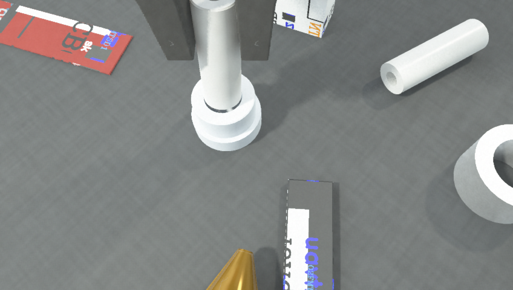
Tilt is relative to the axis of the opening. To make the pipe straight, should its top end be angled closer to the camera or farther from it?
It should be angled closer to the camera.
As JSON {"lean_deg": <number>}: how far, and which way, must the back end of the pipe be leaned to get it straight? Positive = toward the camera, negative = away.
{"lean_deg": 5}
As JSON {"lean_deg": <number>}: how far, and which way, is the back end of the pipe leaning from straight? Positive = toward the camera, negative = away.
{"lean_deg": -5}
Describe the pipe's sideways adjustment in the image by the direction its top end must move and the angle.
Left, 5°
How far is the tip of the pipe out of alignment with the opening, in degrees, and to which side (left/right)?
5 degrees, left
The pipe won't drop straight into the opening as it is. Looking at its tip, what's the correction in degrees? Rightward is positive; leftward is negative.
+5°
